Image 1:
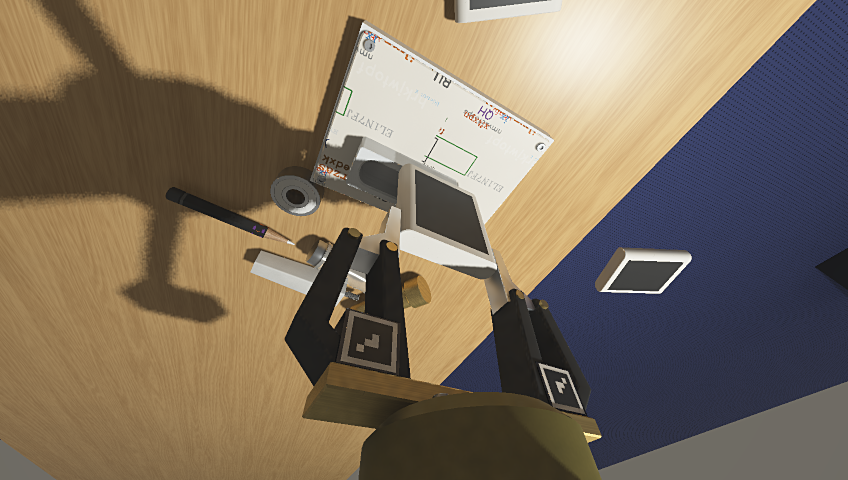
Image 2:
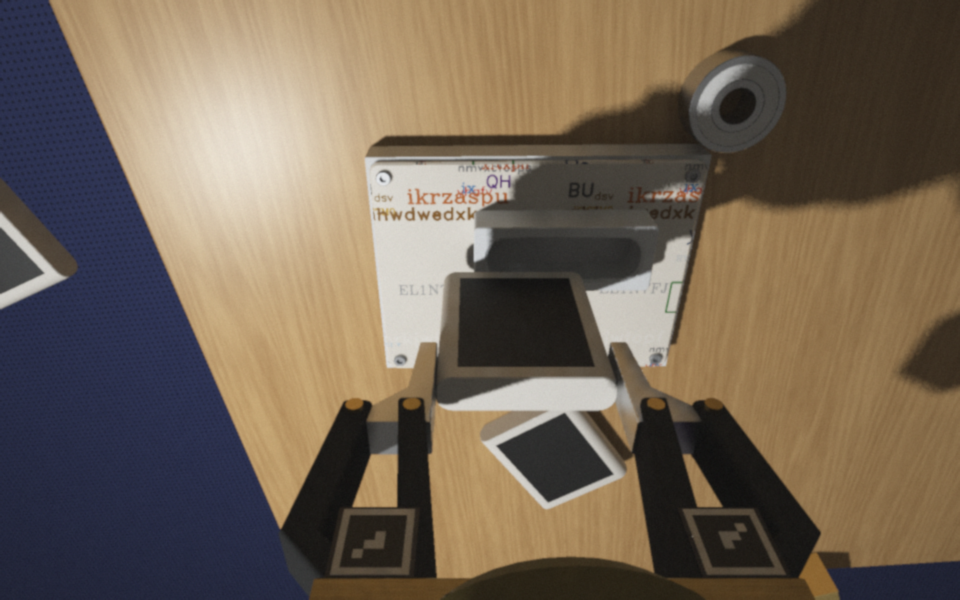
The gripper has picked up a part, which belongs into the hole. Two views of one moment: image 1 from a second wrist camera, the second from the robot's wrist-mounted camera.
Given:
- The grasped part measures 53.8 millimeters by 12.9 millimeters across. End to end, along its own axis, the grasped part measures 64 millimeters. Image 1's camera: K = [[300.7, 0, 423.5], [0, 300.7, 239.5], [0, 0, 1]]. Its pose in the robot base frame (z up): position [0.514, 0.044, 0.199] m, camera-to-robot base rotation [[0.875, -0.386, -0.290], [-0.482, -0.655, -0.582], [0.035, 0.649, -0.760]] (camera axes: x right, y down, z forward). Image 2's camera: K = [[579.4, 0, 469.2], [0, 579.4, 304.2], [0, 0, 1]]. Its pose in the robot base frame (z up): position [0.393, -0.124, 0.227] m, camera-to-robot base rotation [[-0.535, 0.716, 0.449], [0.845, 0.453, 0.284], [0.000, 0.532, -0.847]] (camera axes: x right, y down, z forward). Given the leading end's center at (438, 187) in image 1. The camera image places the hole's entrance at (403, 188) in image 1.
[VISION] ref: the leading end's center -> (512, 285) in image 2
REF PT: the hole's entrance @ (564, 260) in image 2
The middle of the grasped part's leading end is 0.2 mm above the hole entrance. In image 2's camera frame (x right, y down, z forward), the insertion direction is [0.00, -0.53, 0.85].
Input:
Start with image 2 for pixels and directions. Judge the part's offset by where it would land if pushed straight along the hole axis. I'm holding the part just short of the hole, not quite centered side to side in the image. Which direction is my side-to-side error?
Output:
Leftward.

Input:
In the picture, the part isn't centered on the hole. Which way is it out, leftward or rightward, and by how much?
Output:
Leftward, 21.1 mm

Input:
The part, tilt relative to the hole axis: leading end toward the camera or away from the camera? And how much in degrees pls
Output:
0 degrees

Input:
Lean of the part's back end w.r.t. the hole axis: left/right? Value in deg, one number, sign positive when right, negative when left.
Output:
0

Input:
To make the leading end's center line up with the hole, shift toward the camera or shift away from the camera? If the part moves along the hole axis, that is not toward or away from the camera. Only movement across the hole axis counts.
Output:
toward

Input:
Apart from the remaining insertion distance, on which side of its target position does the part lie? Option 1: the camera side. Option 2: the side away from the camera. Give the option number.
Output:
2
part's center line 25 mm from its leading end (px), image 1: (441, 210)
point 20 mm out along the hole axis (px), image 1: (403, 206)
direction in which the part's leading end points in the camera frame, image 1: [-0.03, -0.65, 0.76]
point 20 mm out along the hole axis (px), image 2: (572, 287)
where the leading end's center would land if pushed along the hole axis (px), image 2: (512, 285)
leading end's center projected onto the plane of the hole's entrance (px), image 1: (438, 187)

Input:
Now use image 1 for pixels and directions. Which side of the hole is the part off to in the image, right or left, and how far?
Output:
Right, 22.0 mm

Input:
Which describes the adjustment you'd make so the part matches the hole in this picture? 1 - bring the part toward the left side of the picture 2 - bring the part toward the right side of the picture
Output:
1
